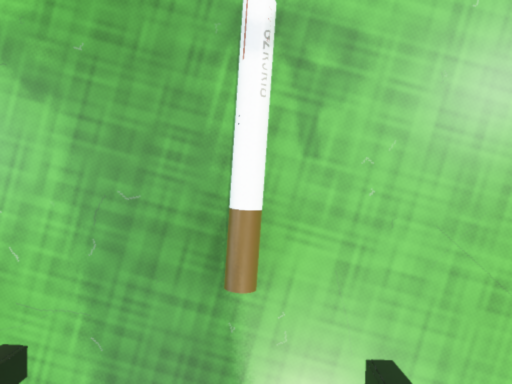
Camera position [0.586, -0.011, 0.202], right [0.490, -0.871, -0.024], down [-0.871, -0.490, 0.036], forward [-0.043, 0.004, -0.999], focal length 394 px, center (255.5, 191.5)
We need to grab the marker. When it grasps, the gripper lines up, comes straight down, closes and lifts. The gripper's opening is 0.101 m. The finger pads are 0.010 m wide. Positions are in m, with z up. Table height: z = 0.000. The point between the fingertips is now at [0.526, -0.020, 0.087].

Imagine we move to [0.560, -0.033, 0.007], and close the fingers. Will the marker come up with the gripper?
Yes.
